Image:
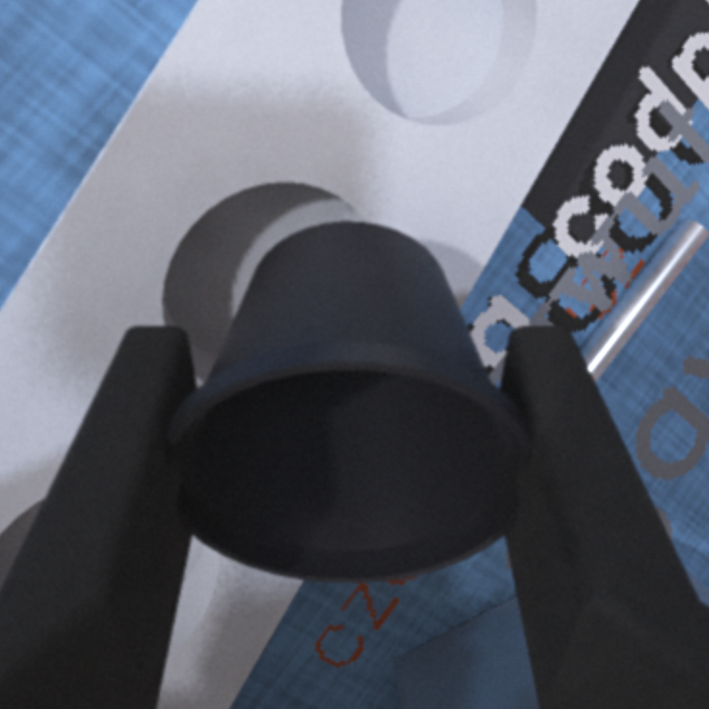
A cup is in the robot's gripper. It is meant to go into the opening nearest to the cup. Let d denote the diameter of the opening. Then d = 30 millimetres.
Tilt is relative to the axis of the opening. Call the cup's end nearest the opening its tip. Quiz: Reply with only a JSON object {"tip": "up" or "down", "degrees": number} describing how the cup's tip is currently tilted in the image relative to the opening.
{"tip": "up", "degrees": 23}
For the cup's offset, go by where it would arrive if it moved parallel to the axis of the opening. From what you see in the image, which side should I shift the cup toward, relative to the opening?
The left
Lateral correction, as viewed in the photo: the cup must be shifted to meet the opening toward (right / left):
Left
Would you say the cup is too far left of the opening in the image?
No
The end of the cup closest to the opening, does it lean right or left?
It leans right.
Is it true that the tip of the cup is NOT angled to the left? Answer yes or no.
yes
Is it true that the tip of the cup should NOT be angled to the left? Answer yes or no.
no
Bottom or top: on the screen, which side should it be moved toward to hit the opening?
bottom
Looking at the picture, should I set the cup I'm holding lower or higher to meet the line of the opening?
lower
